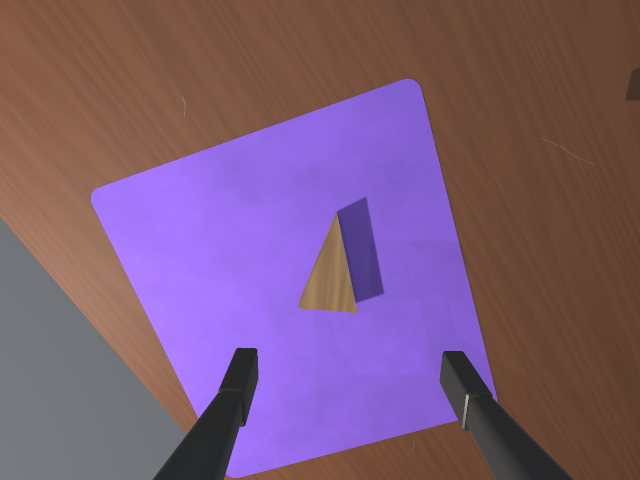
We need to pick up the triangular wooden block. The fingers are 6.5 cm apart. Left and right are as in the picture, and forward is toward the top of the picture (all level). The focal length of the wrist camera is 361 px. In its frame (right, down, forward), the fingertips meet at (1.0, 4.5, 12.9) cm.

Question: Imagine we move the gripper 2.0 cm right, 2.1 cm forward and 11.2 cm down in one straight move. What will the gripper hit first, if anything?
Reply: Nothing

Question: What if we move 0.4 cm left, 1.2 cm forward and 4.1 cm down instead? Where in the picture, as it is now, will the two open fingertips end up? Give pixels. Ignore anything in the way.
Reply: (265, 287) and (406, 289)

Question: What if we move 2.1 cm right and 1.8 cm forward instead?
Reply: (318, 319) and (507, 322)

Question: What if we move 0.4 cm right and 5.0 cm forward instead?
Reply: (263, 227) and (465, 229)

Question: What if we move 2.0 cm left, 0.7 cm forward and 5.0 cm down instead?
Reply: (234, 290) and (367, 292)
